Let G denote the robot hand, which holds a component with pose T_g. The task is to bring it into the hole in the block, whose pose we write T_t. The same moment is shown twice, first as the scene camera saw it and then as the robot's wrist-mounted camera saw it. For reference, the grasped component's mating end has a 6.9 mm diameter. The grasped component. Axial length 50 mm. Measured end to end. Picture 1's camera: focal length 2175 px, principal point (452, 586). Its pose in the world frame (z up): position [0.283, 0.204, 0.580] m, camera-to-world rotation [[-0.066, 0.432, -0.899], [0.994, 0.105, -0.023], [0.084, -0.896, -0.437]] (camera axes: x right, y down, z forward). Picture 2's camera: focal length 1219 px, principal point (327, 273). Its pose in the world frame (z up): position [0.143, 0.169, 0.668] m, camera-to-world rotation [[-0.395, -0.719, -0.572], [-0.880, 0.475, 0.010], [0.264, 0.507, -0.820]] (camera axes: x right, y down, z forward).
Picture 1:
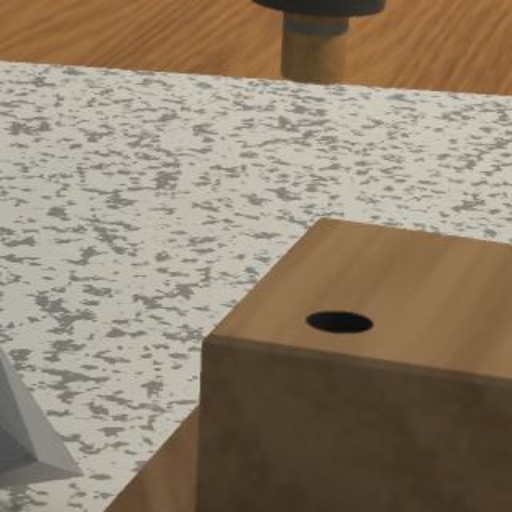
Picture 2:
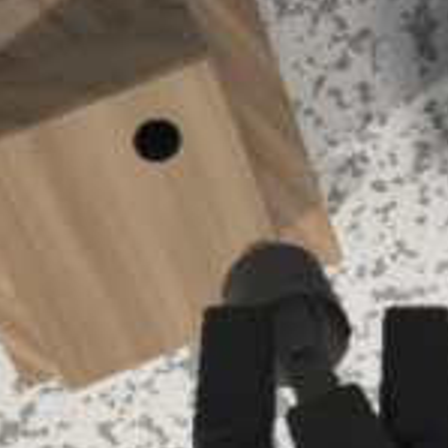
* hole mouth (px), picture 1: (339, 322)
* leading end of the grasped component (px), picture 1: (312, 76)
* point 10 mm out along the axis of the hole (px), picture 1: (345, 231)
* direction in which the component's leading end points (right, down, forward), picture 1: [-0.09, 0.89, 0.44]
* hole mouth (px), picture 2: (157, 140)
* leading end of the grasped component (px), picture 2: (261, 259)
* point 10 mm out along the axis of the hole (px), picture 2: (167, 170)
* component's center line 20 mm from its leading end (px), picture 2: (295, 339)
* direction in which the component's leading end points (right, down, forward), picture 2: [-0.26, -0.51, 0.82]
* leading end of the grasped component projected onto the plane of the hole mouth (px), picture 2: (228, 186)
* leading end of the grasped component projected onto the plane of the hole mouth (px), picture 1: (301, 280)

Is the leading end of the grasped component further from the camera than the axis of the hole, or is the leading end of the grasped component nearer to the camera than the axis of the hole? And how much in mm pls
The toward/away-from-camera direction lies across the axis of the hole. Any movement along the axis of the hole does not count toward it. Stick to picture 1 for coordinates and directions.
13.0 mm further

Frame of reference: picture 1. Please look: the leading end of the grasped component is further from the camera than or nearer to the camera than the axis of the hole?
further

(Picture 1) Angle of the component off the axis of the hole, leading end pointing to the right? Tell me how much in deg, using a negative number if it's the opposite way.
-0.3

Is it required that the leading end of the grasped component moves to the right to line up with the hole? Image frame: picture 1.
yes
